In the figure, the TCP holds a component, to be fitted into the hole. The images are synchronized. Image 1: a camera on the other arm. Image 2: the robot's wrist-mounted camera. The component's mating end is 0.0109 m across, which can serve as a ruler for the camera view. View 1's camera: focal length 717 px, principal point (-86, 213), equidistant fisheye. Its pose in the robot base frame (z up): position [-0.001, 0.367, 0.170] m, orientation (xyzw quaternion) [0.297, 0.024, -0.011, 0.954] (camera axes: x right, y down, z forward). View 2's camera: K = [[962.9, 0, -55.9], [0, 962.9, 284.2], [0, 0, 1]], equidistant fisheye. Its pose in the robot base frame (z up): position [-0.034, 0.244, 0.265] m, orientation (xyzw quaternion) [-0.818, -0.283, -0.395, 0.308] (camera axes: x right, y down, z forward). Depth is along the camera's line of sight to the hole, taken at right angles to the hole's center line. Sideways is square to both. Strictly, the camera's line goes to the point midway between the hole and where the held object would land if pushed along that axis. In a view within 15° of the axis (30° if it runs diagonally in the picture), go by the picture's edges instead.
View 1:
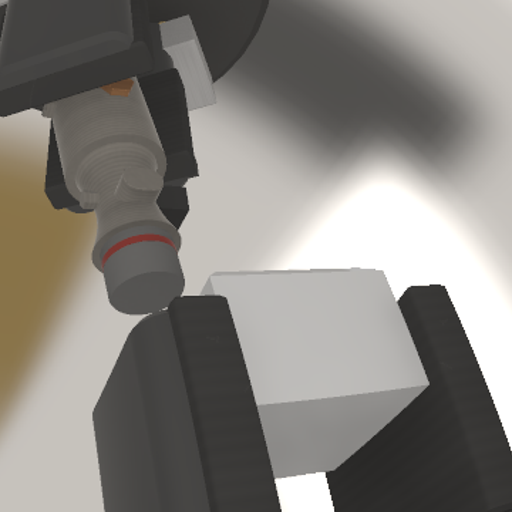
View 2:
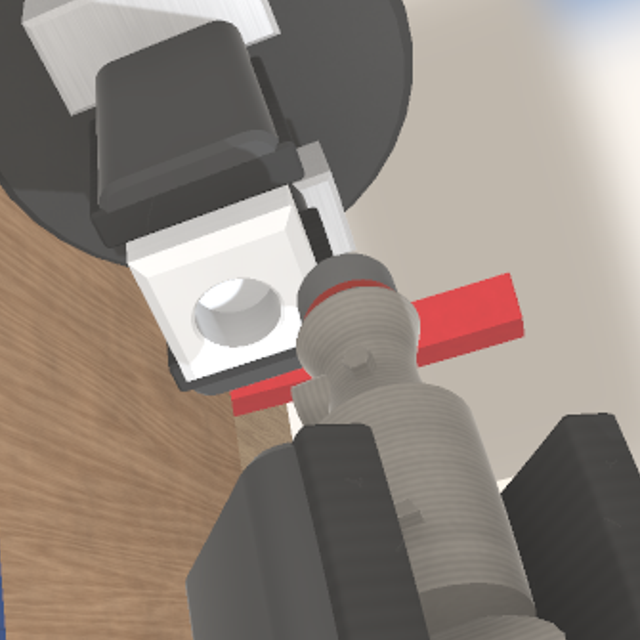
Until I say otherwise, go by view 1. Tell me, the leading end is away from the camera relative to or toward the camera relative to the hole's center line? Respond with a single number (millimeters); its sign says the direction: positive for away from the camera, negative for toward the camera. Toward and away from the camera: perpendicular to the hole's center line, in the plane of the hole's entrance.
8
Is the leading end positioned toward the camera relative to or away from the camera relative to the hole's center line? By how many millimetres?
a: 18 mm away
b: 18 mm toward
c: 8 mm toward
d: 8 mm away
d
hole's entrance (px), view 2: (238, 316)
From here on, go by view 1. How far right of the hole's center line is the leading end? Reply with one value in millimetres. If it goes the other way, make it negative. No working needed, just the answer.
-14
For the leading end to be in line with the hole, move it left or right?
right
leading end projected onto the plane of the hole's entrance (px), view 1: (166, 377)
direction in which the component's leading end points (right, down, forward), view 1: [0.01, 0.75, -0.66]
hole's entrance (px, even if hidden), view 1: (271, 314)
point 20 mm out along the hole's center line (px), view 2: (258, 432)
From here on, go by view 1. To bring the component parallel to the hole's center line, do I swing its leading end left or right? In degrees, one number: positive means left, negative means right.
0
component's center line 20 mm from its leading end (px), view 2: (384, 426)
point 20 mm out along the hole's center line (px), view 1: (226, 186)
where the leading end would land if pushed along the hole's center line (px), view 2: (322, 224)
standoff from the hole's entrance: 13 mm
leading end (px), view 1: (147, 294)
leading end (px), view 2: (344, 292)
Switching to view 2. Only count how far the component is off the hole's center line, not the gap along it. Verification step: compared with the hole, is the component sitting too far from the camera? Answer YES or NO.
NO
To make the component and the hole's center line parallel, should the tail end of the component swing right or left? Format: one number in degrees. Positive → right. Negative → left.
0
